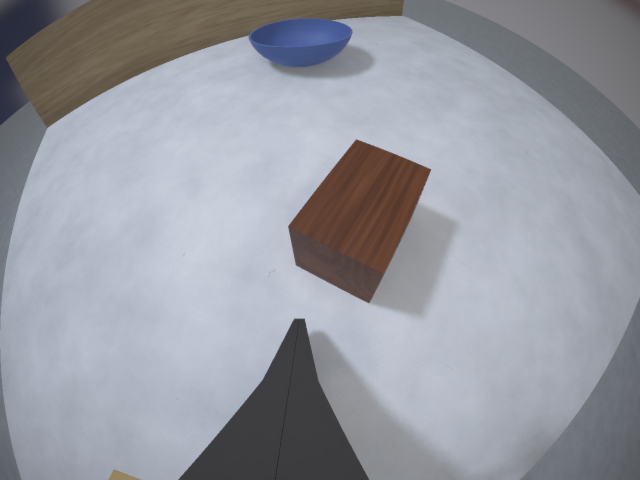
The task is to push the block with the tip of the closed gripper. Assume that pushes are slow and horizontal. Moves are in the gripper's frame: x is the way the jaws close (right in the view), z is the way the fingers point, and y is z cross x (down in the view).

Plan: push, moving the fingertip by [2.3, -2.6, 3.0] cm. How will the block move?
It slides along with almost no turn.

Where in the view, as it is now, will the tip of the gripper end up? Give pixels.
[337, 267]

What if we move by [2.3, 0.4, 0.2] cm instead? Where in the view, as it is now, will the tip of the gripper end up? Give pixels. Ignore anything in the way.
[338, 331]

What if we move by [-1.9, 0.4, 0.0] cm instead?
[269, 333]
